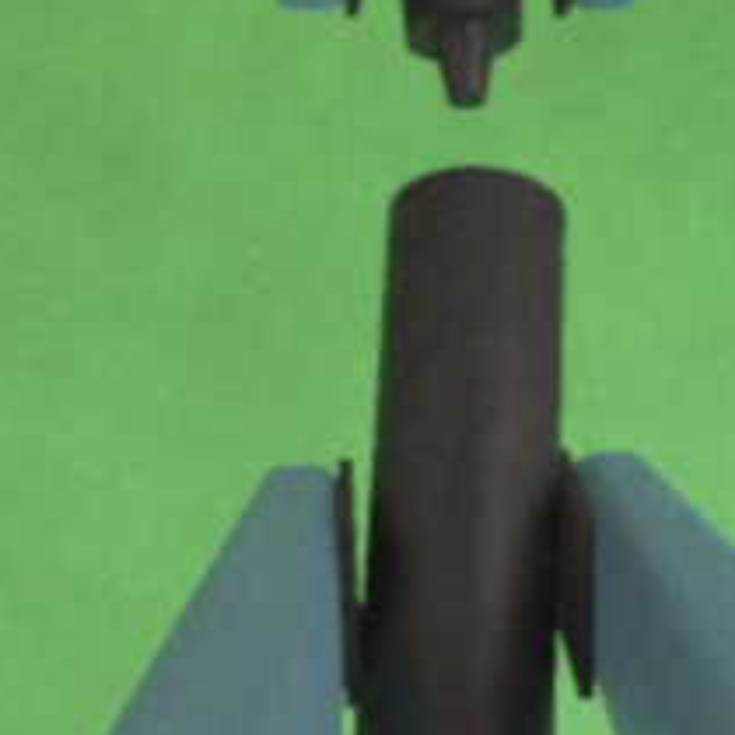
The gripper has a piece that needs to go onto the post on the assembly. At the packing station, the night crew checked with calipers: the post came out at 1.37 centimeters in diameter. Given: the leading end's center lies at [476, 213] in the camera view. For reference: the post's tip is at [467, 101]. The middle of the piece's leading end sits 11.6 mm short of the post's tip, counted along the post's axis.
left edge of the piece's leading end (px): [388, 213]
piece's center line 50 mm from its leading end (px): [456, 690]
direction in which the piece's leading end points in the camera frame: [0.07, -0.92, 0.37]
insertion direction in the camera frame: [-0.04, -0.98, 0.20]
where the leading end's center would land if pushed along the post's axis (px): [470, 106]

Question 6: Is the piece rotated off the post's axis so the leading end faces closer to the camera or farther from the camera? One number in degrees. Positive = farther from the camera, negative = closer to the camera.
11

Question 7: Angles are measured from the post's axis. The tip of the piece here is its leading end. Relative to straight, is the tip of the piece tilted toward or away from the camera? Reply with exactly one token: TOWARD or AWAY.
AWAY

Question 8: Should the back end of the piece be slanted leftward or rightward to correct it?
It should be slanted rightward.

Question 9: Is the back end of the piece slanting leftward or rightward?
It slants leftward.

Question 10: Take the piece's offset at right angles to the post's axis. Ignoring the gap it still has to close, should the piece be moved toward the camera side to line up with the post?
Yes

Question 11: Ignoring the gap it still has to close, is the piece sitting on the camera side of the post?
No
